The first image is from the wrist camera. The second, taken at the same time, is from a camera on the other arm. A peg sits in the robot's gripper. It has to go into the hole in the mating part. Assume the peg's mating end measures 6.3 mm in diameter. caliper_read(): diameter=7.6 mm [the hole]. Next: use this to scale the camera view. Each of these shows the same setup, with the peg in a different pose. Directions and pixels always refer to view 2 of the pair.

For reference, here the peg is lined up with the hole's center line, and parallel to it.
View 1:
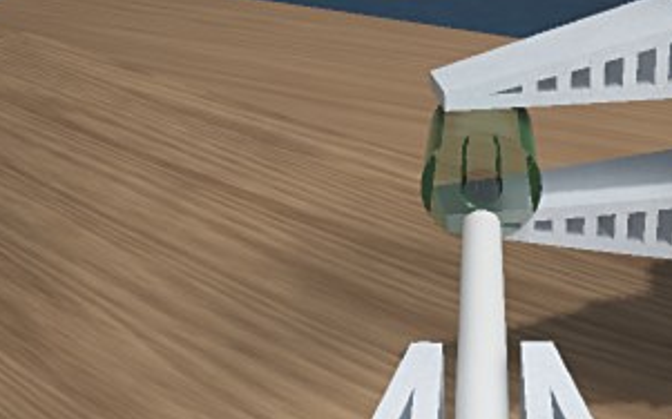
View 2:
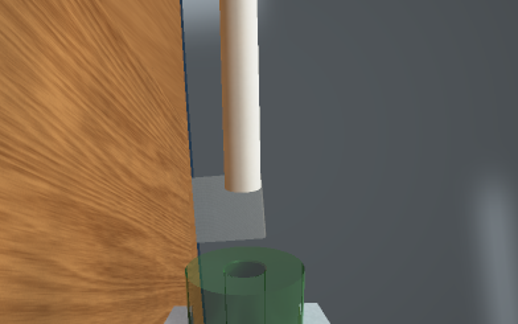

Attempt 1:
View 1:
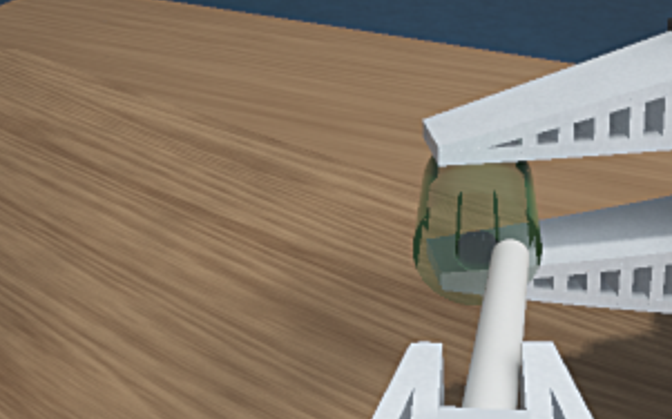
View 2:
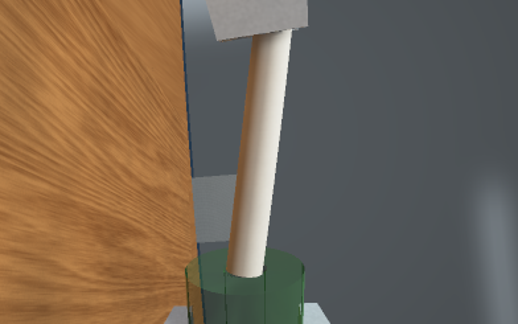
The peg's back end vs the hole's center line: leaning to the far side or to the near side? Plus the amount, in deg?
Far side, 5 degrees
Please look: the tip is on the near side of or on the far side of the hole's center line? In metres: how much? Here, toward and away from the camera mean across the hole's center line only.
Near side, 0.005 m
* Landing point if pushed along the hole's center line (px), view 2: (244, 281)

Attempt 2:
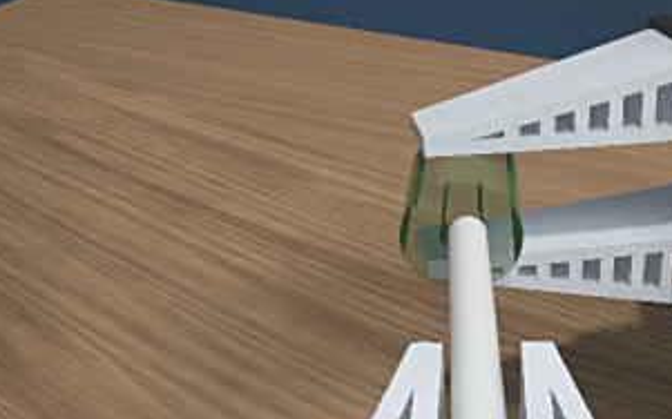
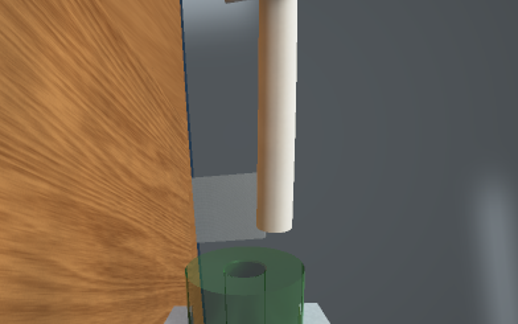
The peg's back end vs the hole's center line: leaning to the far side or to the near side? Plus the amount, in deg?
Near side, 2 degrees
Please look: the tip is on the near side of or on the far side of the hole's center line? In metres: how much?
Near side, 0.001 m
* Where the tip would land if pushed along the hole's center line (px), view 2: (274, 270)

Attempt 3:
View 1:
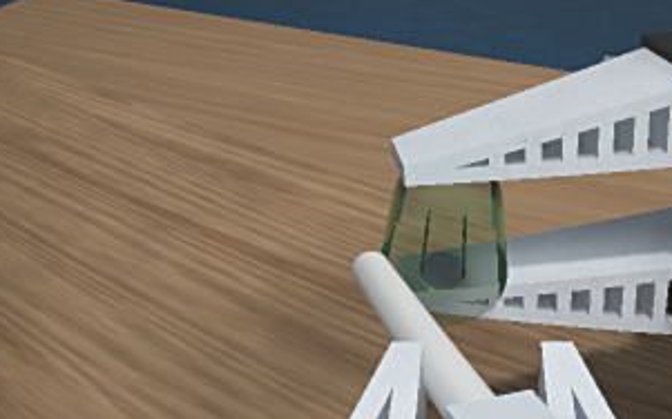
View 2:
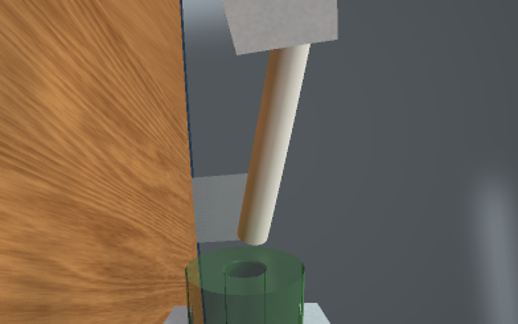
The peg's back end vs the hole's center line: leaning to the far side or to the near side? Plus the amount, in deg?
Near side, 20 degrees
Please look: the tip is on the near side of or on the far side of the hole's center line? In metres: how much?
Far side, 0.012 m
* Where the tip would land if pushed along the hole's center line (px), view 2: (252, 244)

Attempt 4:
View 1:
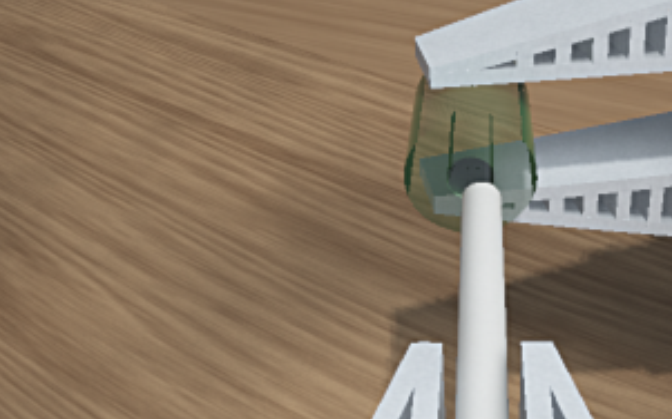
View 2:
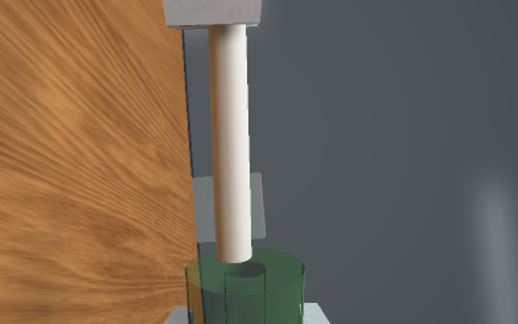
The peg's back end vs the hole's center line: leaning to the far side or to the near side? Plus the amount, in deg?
0 degrees
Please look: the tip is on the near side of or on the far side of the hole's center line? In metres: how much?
Near side, 0.002 m
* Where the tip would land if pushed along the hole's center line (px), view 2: (234, 272)
